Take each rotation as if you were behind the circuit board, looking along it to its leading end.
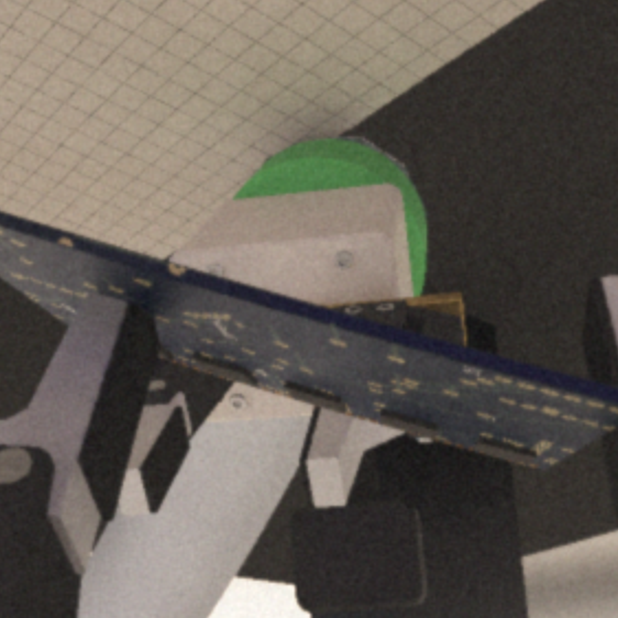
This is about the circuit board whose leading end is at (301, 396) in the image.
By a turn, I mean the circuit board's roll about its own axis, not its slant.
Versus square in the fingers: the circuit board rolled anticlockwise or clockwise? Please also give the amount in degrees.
17° clockwise
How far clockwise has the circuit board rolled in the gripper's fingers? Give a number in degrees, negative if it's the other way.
17
